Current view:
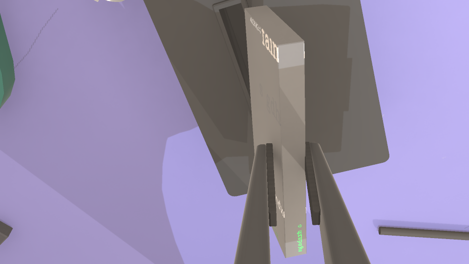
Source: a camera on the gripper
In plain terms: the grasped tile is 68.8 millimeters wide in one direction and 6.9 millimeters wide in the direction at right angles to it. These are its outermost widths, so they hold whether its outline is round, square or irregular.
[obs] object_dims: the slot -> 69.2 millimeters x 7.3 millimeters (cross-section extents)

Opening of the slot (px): (261, 98)
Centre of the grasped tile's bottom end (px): (261, 108)
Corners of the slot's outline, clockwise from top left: (218, 9), (241, 2), (295, 170), (277, 175)
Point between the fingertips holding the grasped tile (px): (287, 148)
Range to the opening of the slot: 17.5 cm
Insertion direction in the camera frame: [0.02, -0.57, 0.82]
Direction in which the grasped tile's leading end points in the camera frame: [-0.21, -0.47, 0.86]
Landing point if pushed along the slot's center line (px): (260, 98)
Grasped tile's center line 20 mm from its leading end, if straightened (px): (262, 142)
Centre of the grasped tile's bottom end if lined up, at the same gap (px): (261, 108)
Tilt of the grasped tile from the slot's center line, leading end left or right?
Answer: Left
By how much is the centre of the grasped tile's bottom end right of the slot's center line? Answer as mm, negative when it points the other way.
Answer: -0.1
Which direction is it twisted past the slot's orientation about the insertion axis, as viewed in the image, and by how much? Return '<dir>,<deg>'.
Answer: clockwise,14
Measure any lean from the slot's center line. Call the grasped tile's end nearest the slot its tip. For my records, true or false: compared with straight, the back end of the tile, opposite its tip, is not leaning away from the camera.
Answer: True
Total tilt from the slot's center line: 15°
